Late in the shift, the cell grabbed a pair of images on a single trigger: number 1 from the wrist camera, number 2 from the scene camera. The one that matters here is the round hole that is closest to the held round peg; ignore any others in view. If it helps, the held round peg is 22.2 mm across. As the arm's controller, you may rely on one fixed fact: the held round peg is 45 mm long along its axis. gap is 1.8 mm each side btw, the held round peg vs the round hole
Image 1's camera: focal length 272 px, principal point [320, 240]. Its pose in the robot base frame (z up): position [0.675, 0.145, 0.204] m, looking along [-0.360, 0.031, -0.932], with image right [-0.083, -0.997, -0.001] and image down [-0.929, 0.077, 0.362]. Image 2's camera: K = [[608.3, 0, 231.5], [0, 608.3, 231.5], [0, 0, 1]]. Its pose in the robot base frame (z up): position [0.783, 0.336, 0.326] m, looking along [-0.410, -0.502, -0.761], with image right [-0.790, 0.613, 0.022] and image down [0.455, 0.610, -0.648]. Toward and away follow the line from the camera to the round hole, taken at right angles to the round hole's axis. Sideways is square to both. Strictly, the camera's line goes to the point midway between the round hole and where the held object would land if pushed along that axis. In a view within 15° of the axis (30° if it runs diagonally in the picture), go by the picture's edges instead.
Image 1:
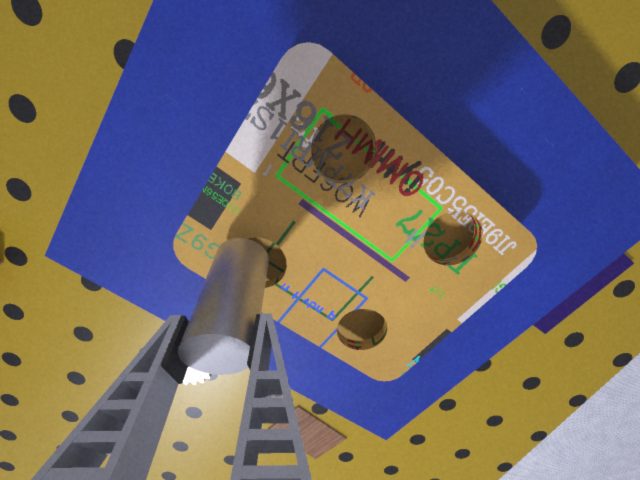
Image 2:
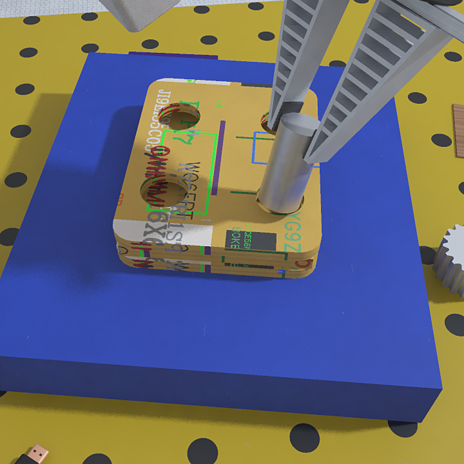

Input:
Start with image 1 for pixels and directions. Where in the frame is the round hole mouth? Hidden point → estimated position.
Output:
[258, 263]
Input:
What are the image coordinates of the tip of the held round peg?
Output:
[242, 258]
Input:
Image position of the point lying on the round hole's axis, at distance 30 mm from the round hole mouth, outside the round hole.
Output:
[240, 301]
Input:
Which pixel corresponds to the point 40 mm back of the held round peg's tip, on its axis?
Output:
[221, 341]
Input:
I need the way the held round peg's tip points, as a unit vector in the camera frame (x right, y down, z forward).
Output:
[-0.06, -0.60, 0.80]
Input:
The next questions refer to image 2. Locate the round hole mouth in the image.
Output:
[279, 197]
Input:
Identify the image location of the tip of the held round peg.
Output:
[278, 200]
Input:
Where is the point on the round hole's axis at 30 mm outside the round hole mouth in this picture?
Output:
[284, 155]
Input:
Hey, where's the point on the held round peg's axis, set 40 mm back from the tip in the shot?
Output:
[300, 133]
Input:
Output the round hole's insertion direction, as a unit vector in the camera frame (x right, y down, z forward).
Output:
[-0.02, 0.65, 0.76]
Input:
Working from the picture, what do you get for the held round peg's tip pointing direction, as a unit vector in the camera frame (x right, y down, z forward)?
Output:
[-0.21, 0.77, 0.60]
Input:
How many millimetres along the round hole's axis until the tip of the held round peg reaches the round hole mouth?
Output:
5 mm
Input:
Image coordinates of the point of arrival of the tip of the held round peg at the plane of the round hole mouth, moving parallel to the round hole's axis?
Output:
[277, 207]
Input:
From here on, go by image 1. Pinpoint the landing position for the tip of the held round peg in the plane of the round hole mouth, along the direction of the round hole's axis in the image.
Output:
[246, 253]
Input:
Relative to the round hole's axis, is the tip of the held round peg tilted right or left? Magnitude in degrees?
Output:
Left, 10.6 degrees
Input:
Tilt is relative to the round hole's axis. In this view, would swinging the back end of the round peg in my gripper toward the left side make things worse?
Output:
No
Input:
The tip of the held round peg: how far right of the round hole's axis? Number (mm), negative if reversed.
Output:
-7
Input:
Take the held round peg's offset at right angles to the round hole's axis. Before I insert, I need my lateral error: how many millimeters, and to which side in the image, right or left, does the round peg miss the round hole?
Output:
7 mm, left
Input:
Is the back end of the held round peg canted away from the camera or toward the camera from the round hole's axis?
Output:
Away
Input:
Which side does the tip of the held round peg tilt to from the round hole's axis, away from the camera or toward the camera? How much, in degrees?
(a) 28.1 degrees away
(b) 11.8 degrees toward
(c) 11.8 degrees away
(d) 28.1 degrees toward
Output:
b
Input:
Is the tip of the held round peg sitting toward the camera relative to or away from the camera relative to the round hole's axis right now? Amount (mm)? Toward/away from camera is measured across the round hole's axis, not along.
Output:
Toward, 2 mm
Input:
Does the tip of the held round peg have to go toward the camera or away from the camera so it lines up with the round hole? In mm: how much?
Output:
Away, 2 mm
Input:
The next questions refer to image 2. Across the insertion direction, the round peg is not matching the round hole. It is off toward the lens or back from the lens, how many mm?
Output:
Toward the lens, 7 mm.
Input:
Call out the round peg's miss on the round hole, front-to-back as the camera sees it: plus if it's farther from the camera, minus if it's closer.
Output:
-7 mm
